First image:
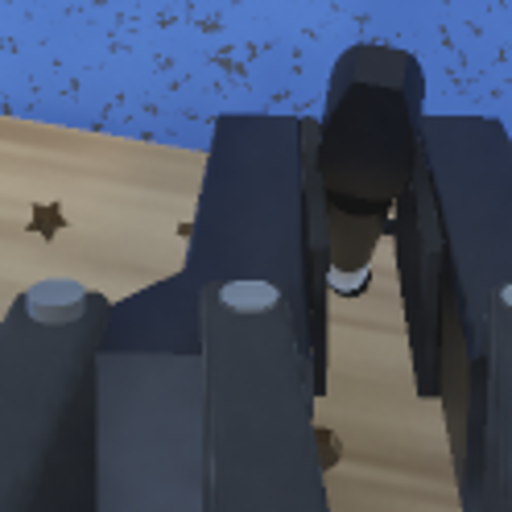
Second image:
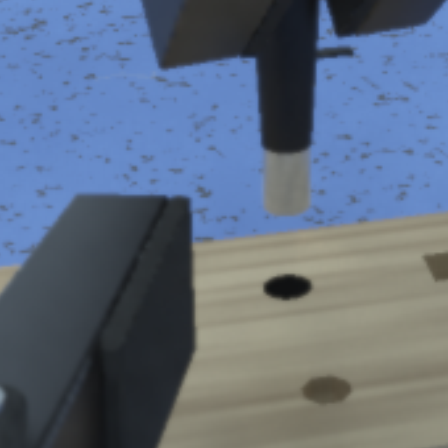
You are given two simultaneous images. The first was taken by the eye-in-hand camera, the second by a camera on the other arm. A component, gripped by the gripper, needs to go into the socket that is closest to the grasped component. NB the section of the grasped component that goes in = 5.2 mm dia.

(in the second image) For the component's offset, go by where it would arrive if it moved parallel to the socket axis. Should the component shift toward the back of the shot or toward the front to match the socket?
Toward the back
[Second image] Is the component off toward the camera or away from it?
toward
